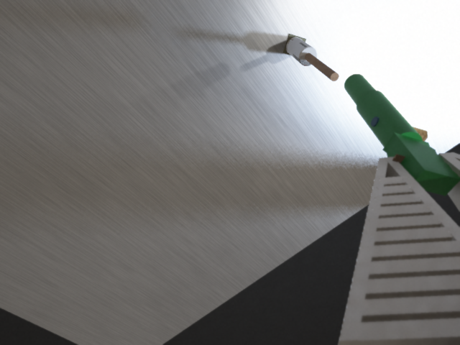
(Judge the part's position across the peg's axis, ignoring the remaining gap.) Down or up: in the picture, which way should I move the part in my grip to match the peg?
down
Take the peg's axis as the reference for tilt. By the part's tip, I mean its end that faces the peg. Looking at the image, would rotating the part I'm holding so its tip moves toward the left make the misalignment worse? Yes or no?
No
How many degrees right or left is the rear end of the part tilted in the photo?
7° left.
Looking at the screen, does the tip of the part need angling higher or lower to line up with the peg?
Lower
